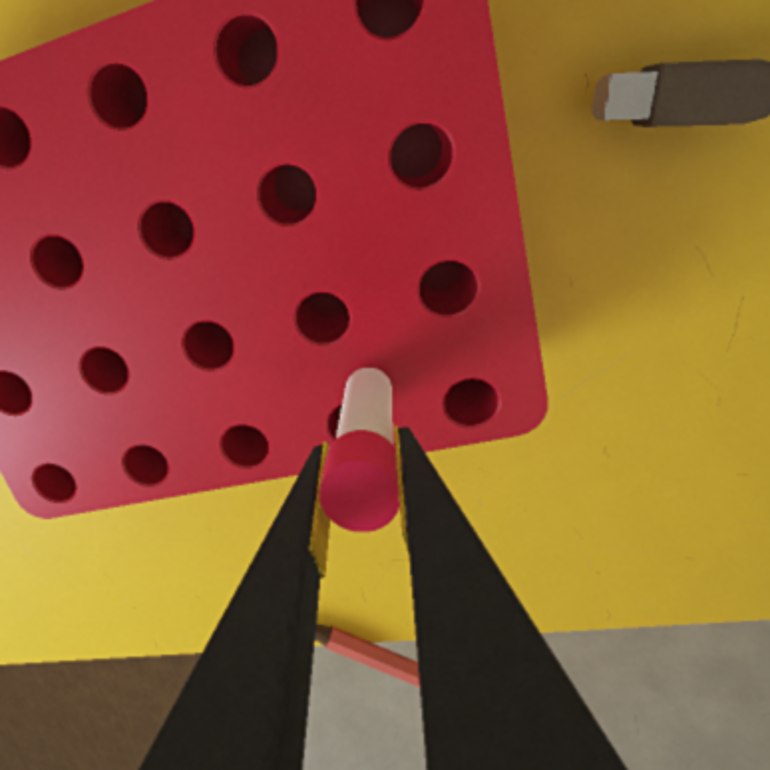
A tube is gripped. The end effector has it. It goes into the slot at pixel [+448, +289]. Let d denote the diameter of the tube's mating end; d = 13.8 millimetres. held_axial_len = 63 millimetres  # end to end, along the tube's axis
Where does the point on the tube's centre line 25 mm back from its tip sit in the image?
(365,421)

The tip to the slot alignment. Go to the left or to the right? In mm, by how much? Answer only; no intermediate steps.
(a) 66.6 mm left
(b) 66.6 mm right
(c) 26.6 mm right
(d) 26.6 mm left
c

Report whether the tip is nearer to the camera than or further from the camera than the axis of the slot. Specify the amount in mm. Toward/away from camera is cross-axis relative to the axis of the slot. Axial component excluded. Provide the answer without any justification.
Further, 26.6 mm

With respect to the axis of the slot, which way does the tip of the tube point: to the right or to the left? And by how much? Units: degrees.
0°

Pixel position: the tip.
(368,388)

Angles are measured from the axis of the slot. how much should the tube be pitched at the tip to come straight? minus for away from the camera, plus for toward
+5°

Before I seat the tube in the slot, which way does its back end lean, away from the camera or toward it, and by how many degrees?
Toward the camera, by 5 degrees.

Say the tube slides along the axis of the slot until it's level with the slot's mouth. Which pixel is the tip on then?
(368,385)

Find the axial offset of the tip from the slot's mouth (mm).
1.6 mm
